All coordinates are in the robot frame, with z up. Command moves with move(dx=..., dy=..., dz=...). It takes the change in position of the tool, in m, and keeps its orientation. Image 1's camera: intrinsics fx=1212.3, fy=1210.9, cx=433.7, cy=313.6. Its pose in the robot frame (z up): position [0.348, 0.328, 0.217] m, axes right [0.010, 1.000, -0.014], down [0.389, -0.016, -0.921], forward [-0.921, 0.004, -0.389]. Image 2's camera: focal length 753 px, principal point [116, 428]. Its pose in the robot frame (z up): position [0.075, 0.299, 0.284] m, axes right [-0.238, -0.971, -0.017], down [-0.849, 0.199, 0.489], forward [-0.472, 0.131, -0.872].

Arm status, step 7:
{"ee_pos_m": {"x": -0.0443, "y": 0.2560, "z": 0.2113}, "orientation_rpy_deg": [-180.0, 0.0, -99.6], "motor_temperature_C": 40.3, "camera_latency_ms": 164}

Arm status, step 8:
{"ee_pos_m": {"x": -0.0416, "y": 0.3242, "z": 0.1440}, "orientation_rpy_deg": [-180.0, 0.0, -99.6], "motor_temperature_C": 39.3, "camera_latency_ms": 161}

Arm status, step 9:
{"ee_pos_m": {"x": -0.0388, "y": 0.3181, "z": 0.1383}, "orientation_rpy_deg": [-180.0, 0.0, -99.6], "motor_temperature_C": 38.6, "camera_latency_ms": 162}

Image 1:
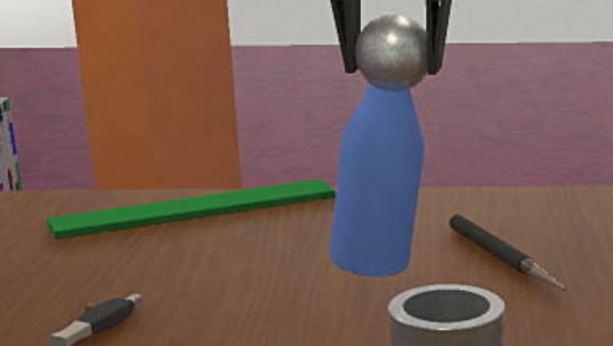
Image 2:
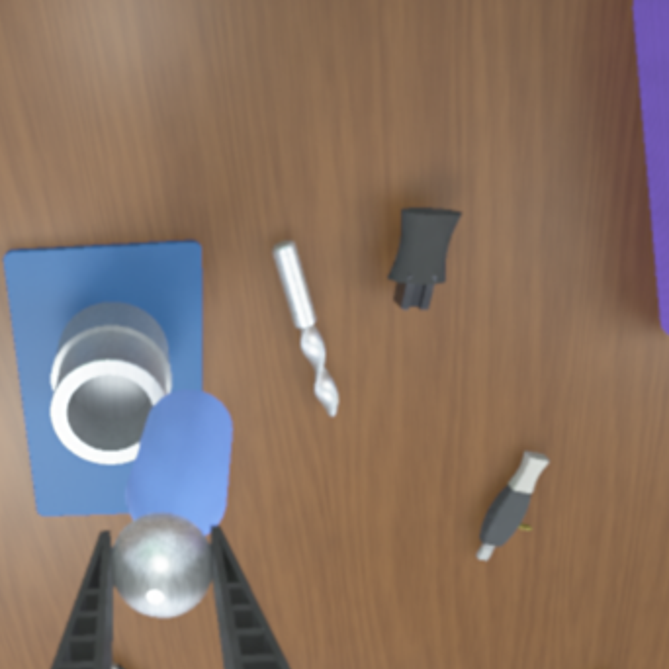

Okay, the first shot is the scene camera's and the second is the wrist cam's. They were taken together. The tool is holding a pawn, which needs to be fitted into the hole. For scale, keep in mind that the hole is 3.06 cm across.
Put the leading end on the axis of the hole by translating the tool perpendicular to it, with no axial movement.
move(dx=0.0020, dy=0.0264, dz=0.0000)
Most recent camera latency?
162 ms
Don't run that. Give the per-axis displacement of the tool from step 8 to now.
{"x": 0.0028, "y": -0.0061, "z": -0.0057}
